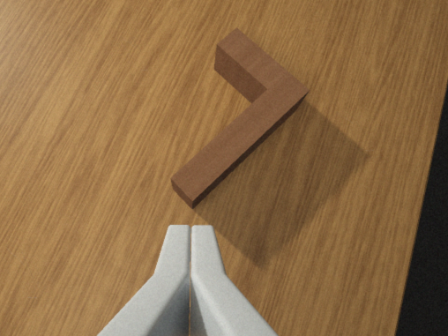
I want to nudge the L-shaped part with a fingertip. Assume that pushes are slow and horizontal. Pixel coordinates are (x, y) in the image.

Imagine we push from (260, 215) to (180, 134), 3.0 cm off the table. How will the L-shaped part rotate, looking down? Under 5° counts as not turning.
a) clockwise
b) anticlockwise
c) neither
a
